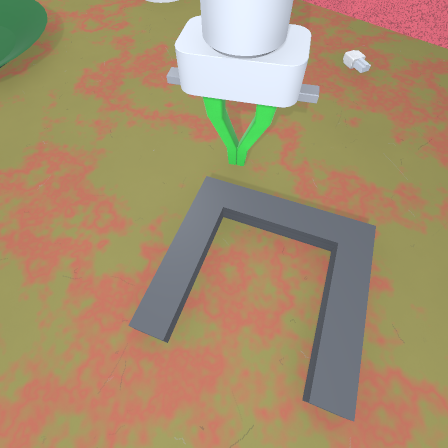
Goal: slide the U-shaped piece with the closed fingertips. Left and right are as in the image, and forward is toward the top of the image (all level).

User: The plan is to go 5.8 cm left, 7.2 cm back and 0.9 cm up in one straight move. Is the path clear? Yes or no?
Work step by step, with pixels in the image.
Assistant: Path of the gripper's tip: [237, 160] to [162, 224]
Height above the table: 0.9 cm to 1.8 cm
After 2.7 cm, a finger hits the U-shaped piece at [209, 177].
Answer: No
